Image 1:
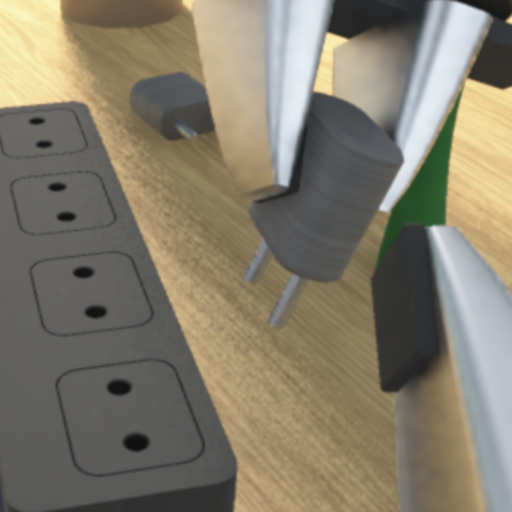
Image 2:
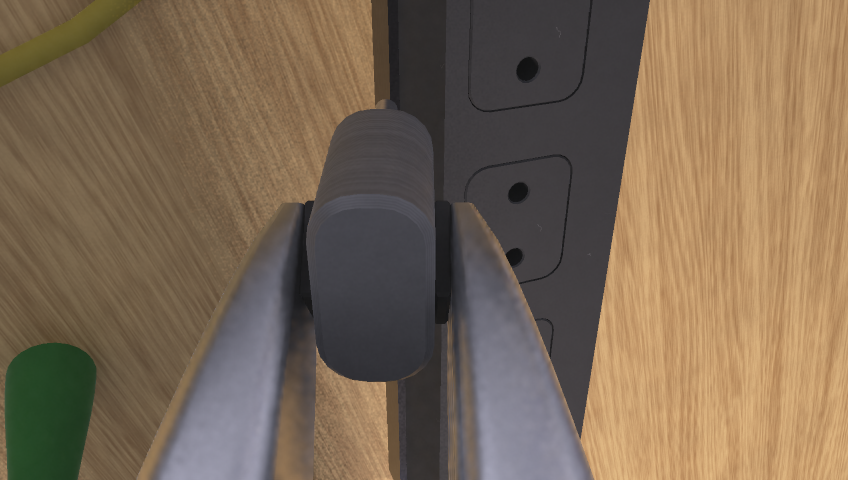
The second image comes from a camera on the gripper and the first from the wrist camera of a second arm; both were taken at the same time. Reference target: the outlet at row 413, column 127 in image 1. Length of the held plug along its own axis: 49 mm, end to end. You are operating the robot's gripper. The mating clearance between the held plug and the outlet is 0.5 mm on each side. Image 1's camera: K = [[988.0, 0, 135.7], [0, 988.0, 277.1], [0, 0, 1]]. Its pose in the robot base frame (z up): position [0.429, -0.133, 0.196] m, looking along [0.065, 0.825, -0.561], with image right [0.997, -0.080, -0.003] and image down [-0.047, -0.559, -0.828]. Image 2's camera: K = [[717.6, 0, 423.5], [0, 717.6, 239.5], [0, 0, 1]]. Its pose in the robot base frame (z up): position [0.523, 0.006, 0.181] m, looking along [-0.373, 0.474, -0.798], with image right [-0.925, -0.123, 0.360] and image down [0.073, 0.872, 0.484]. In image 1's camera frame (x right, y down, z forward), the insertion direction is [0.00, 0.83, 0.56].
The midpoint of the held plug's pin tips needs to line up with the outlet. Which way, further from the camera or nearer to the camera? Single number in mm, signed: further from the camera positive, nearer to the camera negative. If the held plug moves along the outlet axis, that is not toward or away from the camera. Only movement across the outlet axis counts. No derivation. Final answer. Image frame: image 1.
-28.6
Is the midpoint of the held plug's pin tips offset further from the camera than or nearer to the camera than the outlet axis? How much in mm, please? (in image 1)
further, 28.6 mm
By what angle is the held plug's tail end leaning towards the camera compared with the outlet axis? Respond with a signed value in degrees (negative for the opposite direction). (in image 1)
-7
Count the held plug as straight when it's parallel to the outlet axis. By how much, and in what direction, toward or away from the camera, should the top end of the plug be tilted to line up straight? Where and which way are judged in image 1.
7° toward the camera
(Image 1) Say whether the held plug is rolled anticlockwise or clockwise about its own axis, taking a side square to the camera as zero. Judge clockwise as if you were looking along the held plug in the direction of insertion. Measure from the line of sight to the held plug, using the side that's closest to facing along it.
anticlockwise
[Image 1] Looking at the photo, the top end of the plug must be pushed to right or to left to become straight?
left
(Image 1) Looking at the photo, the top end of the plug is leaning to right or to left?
right
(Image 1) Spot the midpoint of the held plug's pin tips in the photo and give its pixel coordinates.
[262, 302]
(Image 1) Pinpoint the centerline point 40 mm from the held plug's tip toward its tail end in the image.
[335, 158]
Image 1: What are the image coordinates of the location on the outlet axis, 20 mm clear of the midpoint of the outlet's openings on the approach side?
[126, 344]
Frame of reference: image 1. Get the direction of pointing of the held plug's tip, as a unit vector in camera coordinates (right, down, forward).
[-0.35, 0.82, 0.46]
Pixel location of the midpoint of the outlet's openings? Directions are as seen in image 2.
[531, 26]
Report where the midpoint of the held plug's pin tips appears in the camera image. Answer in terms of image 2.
[387, 154]
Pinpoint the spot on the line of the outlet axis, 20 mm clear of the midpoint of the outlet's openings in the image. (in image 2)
[581, 51]
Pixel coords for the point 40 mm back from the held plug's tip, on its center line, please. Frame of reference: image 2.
[376, 264]
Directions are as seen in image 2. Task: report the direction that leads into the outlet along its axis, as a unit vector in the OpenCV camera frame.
[-0.36, -0.48, 0.80]
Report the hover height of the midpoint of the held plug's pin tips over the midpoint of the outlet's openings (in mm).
12.5 mm
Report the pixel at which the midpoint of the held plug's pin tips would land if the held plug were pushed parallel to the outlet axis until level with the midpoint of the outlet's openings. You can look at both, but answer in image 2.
[369, 131]
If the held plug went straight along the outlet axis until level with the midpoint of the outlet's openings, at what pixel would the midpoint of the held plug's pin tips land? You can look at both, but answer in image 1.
[259, 342]
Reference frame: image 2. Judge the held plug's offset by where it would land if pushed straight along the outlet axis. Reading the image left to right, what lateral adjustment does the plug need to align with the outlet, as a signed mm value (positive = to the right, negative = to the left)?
+37.6 mm
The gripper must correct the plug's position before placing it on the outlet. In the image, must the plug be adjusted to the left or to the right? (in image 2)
To the right
